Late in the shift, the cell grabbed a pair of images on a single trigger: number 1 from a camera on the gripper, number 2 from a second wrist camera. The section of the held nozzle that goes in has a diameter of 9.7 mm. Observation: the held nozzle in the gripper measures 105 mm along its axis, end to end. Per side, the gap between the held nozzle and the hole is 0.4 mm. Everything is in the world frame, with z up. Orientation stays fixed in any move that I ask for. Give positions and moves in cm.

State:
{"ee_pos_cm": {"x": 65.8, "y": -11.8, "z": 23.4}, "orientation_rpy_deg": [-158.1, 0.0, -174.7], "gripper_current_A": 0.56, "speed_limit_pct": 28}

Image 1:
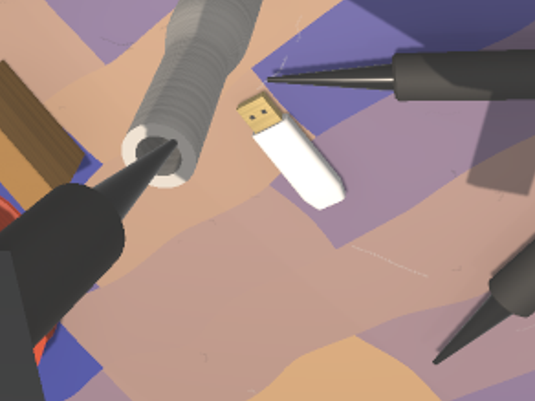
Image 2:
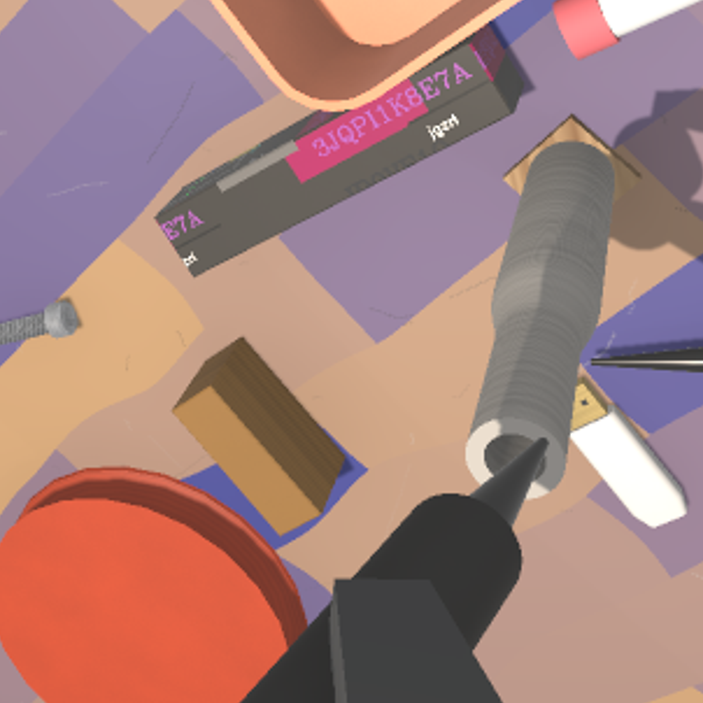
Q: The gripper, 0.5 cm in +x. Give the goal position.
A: {"x": 66.3, "y": -11.8, "z": 23.4}

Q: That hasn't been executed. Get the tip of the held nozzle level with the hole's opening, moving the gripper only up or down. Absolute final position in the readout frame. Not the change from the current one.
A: {"x": 65.8, "y": -11.8, "z": 22.7}
